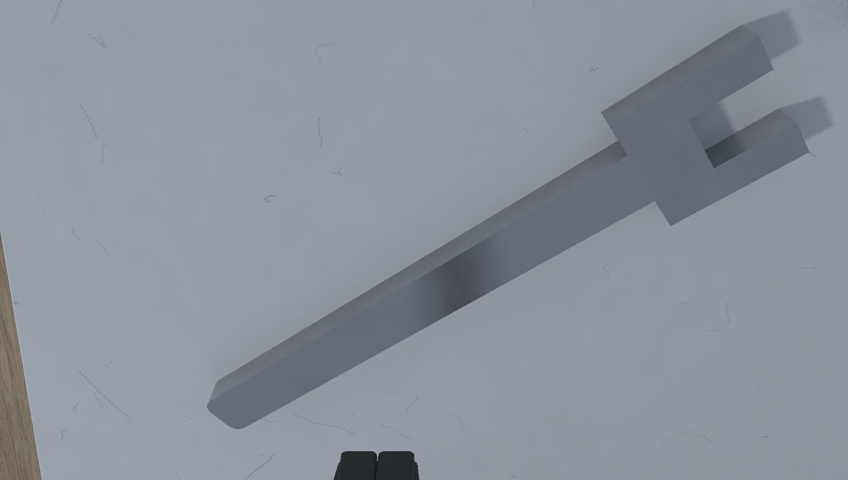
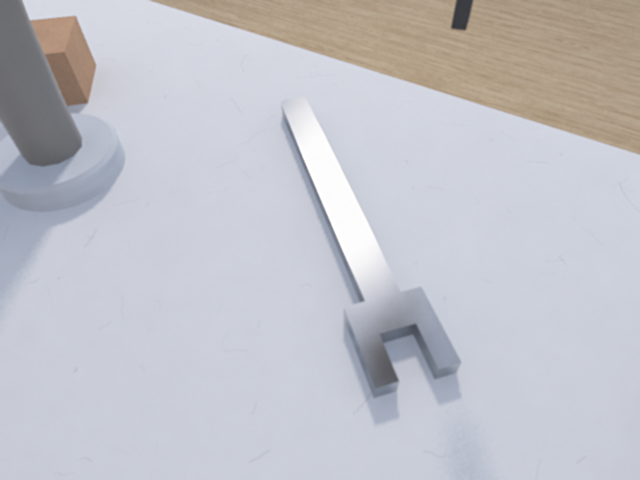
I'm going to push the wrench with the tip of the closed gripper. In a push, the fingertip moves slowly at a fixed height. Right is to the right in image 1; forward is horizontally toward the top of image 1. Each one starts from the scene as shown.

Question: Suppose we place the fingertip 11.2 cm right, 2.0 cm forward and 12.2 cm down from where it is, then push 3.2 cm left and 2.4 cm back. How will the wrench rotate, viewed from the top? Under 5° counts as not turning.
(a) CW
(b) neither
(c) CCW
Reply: b

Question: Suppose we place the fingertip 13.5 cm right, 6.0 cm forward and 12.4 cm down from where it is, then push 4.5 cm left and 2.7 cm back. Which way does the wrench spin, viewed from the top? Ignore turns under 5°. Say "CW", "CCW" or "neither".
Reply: neither

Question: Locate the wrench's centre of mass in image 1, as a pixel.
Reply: (476, 262)

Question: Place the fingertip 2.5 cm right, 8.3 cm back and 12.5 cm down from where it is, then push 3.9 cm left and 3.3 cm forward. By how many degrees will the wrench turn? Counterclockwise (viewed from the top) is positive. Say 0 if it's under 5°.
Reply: -16

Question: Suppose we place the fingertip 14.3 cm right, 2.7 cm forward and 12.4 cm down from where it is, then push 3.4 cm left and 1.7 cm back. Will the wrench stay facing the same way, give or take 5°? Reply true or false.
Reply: true
